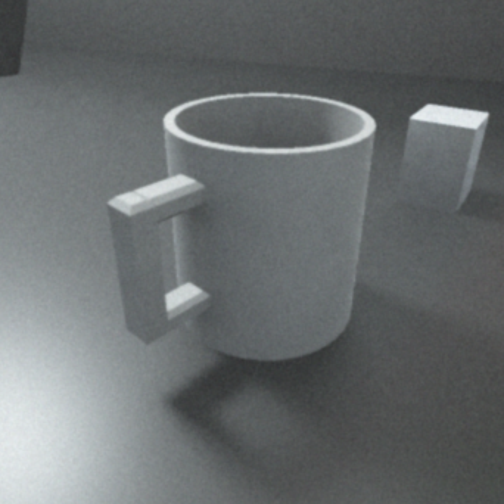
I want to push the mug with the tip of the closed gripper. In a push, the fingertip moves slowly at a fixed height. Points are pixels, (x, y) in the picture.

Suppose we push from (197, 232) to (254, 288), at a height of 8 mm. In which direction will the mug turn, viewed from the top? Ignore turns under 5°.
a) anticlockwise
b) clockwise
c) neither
c
